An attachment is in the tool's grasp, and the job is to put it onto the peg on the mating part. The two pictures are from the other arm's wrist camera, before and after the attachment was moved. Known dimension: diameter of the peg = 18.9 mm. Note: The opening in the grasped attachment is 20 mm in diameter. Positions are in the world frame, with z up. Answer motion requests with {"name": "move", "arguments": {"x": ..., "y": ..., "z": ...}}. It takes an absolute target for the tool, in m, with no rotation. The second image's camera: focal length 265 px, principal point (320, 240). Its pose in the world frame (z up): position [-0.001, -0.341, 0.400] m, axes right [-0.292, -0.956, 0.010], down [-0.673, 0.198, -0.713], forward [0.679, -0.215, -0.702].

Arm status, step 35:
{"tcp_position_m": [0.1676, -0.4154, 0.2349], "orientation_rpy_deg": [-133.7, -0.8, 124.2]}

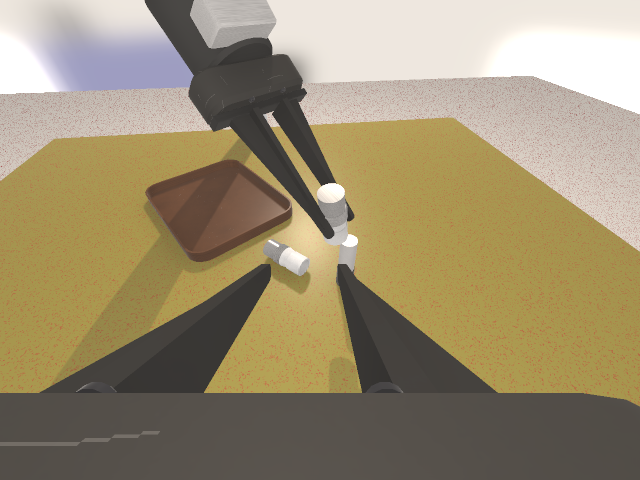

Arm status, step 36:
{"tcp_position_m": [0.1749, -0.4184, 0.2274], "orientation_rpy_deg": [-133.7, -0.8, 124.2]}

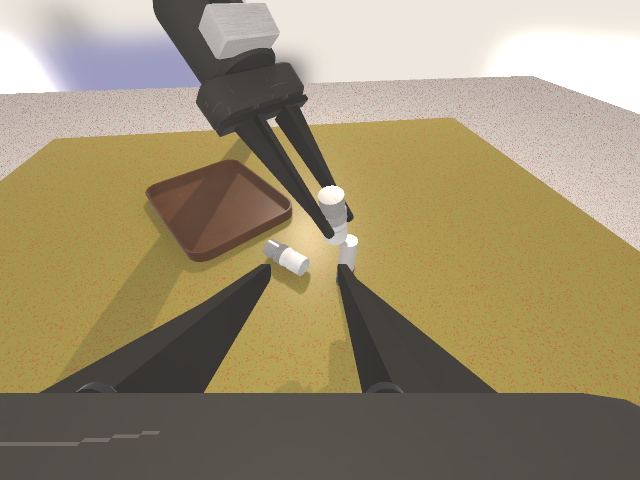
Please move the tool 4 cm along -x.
{"name": "move", "arguments": {"x": 0.1349, "y": -0.4184, "z": 0.2274}}
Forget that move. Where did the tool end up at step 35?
[0.1676, -0.4154, 0.2349]
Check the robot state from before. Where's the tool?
[0.1749, -0.4184, 0.2274]
